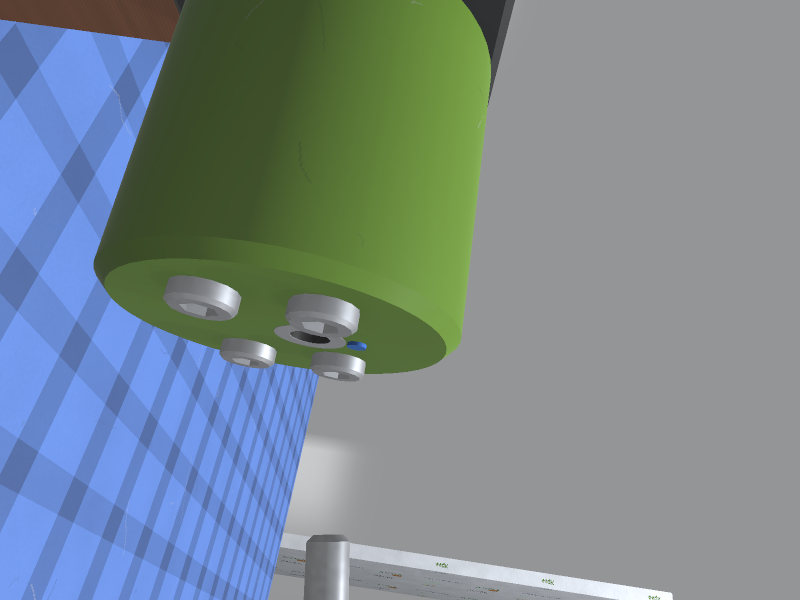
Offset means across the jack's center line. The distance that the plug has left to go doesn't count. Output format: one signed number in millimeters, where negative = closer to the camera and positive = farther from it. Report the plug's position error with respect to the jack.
-0.9
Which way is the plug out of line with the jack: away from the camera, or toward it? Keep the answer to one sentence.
It is out of line toward the camera.
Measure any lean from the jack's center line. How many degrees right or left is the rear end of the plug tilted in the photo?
8° right.
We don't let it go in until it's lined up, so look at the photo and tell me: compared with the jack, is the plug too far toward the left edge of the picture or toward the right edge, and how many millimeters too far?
Toward the right edge, 5.3 mm
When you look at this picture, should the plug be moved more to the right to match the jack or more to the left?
left
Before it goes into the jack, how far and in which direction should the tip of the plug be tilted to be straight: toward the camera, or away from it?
3° toward the camera
